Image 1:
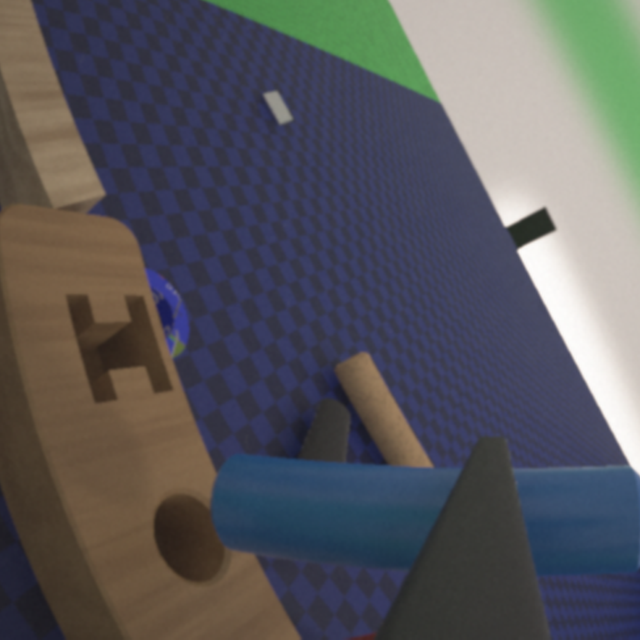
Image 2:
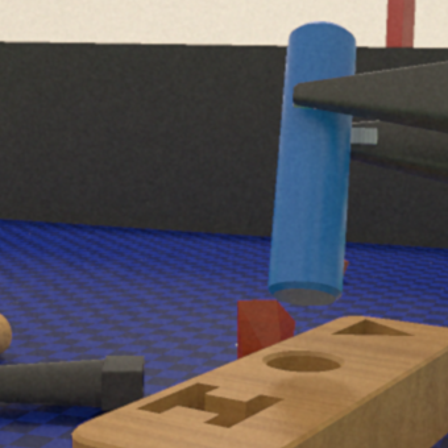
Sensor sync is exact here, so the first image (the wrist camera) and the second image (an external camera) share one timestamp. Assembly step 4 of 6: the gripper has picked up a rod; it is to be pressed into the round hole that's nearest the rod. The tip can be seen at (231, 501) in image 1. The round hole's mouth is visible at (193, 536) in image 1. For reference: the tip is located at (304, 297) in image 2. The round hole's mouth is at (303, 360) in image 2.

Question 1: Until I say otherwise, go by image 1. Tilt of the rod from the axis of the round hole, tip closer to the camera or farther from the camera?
closer
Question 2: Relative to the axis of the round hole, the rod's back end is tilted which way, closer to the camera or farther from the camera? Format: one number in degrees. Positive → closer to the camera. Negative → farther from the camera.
-13
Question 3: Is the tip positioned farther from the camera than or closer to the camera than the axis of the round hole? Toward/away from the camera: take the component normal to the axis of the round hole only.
closer
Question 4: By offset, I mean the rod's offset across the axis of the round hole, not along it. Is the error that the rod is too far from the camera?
No
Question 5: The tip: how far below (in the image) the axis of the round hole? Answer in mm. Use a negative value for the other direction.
-5.3
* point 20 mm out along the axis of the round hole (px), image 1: (238, 521)
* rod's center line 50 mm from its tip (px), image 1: (423, 520)
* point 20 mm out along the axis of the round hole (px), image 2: (305, 304)
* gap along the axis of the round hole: 23.5 mm
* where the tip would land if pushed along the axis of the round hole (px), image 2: (302, 365)
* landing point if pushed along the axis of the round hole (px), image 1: (179, 520)
